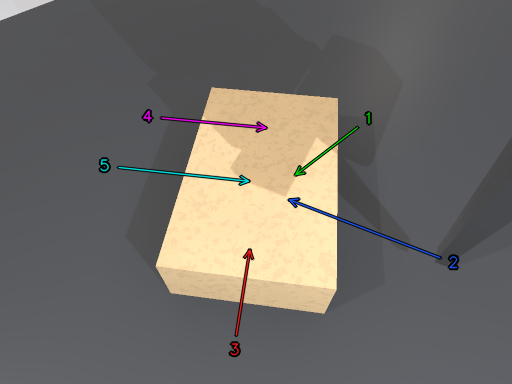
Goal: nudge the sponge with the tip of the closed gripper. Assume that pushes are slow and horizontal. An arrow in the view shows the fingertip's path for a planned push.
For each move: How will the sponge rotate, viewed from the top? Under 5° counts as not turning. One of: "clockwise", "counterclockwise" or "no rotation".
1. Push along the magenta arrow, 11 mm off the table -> clockwise
